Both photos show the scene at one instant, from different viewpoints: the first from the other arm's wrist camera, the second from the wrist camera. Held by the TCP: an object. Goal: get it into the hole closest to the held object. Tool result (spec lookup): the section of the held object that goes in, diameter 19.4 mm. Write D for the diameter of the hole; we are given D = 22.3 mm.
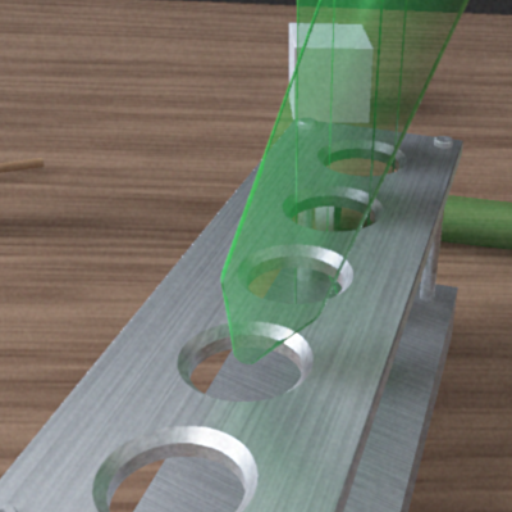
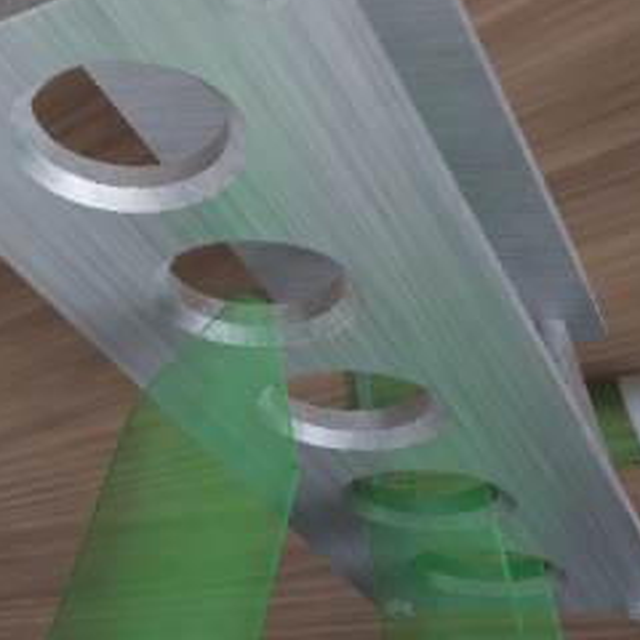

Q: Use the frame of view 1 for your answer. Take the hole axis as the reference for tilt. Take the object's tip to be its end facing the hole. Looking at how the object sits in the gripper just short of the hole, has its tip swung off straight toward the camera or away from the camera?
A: Its tip has swung 10° away from the camera.

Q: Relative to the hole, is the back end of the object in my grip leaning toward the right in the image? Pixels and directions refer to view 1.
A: Yes
